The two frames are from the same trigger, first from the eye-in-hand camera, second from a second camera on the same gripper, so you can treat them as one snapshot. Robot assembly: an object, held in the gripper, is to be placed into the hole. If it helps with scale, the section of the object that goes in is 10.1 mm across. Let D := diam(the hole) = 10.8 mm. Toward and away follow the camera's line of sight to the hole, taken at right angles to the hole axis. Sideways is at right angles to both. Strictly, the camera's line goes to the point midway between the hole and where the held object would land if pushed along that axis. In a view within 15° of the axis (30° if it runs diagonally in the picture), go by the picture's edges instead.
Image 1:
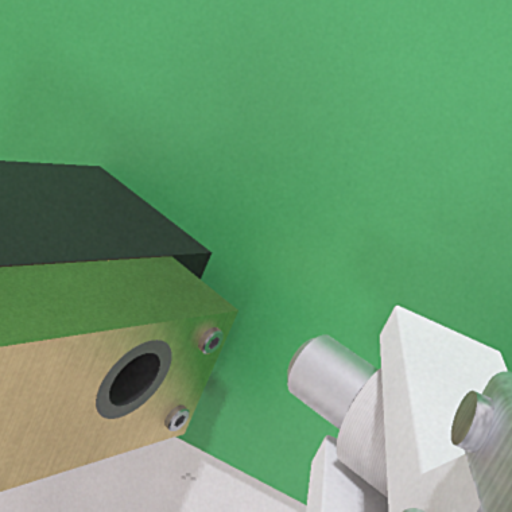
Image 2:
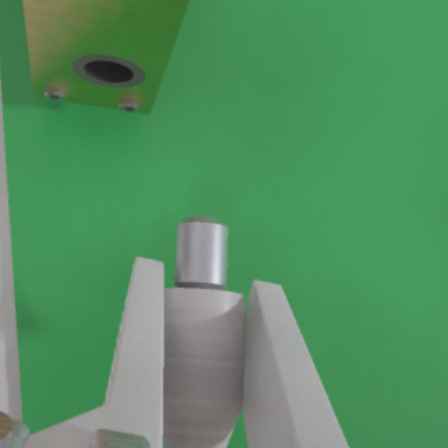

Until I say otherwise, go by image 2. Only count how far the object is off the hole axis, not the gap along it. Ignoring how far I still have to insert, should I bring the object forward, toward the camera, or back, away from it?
I should bring it forward.

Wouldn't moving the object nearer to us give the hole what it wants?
Yes

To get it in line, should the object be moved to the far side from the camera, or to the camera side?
To the camera side, 2.3 mm.

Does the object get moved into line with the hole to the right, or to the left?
left

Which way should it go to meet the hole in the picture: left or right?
Left

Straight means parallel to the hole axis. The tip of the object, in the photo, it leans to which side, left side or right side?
left

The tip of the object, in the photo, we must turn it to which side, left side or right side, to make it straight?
right
